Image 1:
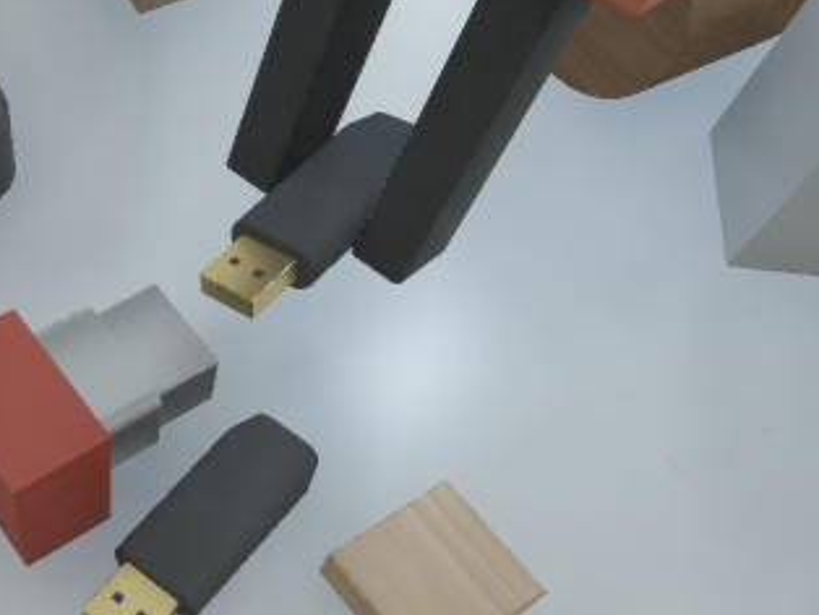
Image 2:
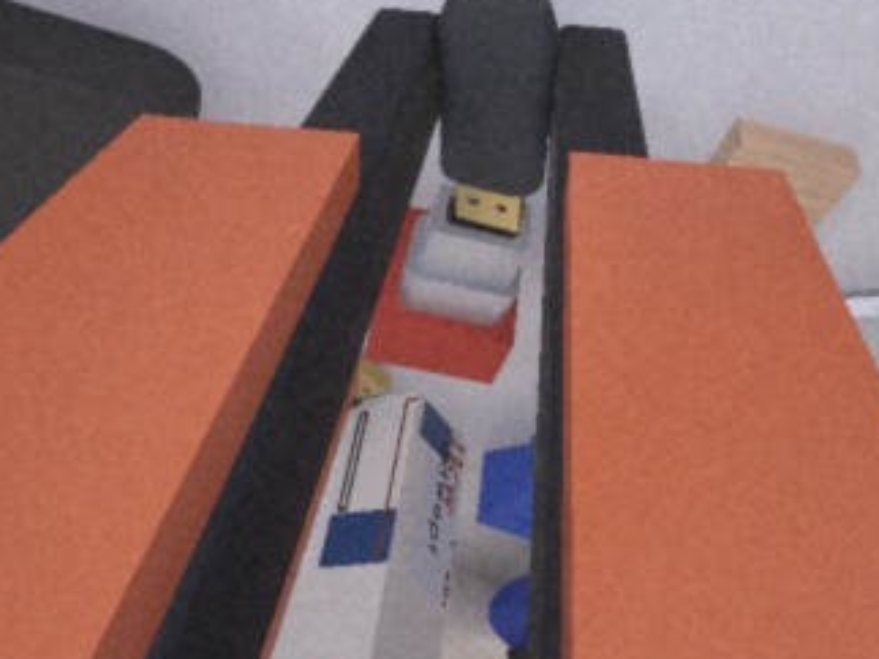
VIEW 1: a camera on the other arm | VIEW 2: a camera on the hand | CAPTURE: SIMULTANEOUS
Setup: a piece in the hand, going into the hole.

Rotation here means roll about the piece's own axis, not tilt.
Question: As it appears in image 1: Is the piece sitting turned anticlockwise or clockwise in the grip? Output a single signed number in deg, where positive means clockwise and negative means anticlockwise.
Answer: -12
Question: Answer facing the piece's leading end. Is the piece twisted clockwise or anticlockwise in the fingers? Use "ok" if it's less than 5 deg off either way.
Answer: anticlockwise
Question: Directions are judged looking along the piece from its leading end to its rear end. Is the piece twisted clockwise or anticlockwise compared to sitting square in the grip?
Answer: anticlockwise
